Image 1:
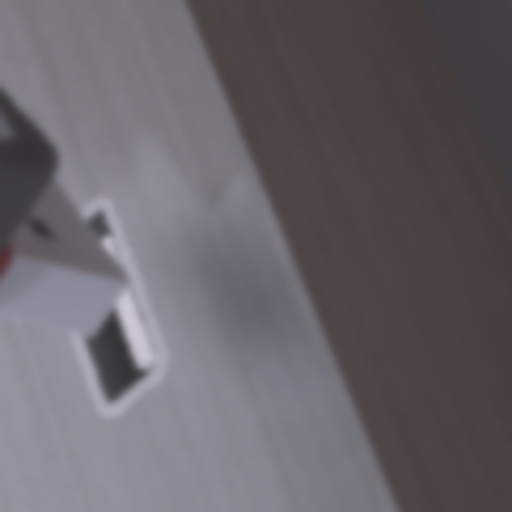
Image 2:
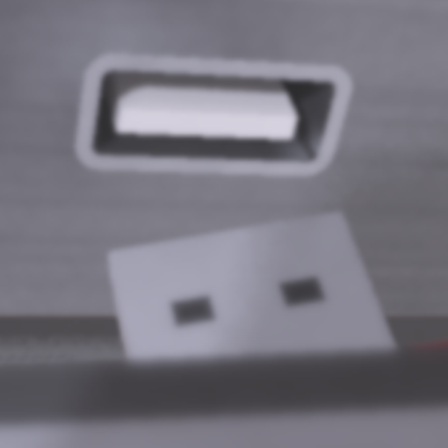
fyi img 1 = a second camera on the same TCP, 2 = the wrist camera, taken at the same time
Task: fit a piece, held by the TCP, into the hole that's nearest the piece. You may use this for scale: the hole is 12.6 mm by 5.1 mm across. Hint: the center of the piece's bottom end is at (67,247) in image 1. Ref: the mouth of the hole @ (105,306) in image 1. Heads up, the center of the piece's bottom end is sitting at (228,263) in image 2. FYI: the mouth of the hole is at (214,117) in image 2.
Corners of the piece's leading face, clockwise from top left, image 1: (42,159), (135,282), (93,339), (3,215)
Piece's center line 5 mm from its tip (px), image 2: (247,327)
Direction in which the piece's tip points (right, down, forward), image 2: [-0.20, -0.73, 0.66]
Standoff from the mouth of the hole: 7 mm
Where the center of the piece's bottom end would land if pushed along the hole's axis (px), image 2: (199,182)
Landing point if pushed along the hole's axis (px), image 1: (147,271)
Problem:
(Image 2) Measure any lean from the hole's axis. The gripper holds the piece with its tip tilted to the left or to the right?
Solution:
The tip is tilted to the right.
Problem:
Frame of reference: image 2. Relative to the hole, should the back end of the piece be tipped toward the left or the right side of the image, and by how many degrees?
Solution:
Toward the right side, 2 degrees
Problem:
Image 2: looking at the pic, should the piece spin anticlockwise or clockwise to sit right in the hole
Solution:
clockwise
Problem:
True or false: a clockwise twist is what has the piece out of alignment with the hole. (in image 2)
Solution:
False
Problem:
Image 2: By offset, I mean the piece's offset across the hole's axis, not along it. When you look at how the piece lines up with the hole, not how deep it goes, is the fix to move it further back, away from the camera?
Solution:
No
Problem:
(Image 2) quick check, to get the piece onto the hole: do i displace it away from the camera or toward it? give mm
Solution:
toward the camera, 4 mm
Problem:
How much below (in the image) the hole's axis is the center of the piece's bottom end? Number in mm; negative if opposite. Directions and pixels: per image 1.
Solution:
-3
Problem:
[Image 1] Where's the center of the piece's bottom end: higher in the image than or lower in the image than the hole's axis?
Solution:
Higher
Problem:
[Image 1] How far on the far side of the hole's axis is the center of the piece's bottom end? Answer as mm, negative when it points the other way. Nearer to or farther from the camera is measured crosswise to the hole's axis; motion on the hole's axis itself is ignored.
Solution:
-3
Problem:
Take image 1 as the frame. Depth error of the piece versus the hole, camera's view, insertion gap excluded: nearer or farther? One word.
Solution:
nearer
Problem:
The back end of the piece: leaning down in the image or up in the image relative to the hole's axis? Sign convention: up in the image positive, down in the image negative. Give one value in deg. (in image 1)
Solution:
-1
